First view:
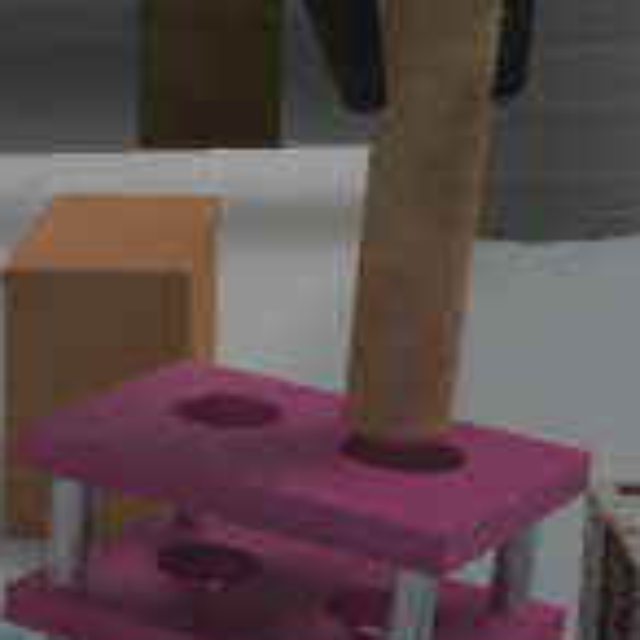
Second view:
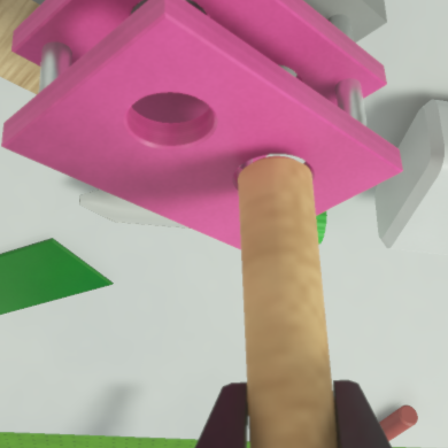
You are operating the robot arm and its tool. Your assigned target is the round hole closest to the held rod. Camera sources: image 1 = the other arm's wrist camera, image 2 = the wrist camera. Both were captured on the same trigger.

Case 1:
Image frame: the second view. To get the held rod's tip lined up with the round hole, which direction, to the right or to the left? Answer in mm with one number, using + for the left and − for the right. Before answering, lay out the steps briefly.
Tip at (274, 172), round hole at (273, 178)
Gap along the axis ≈ 1.3 mm
Pushed straight in, it lands at (274, 166)
Its miss has a component of 1.4 px to the right
Scale that way ≈ 5.67 px/mm
Offset = 1.4 / 5.67 = 0.2 mm
So: 0.2
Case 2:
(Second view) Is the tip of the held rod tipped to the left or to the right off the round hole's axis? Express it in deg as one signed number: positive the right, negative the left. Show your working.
Tip at (274, 172)
30 mm back along its center line: (285, 333)
If it were straight, that would be at (289, 333)
The difference has a component of 3.2 px to the left
At about 6.43 px/mm, that's 3.2 / 6.43 = 0.5 mm
Its rear end leans asin(0.5 / 30) = 1° that way, so its tip points to the right
So: 1
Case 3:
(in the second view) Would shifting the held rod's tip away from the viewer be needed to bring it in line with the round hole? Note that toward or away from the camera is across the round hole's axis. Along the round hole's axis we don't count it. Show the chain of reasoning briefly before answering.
The second view: tip at (274, 172), round hole at (273, 178)
The first view: tip at (395, 432), round hole at (404, 452)
Let g be the gap along the axis, d the offset away from the second view's camera, and s the offset to the right in the second view
s ≈ 0.3 mm
In the second view it looks -0.9 mm out along the axis: 0.84 g + 0.55 d = -0.9
In the first view it looks 2.2 mm out along the axis: 0.96 g - 0.26 d + 0.13 s = 2.2
Solving: g = 1.3 mm, d = -3.6 mm
So: yes
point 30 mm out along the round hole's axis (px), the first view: (437, 198)
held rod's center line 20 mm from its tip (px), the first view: (413, 266)
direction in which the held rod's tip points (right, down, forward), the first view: [-0.03, 0.91, 0.41]
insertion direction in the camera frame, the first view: [-0.05, 0.91, 0.41]
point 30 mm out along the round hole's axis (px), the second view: (287, 334)
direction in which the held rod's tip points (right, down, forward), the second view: [-0.07, -0.88, 0.47]
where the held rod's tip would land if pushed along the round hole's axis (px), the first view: (393, 443)
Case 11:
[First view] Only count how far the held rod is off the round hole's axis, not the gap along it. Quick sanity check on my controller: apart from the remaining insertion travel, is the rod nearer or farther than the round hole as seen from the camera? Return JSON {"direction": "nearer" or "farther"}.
{"direction": "farther"}
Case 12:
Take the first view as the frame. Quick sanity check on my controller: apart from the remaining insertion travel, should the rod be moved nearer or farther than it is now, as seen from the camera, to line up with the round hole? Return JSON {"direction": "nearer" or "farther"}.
{"direction": "nearer"}
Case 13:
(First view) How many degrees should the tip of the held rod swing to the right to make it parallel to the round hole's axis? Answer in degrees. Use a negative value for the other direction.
-1
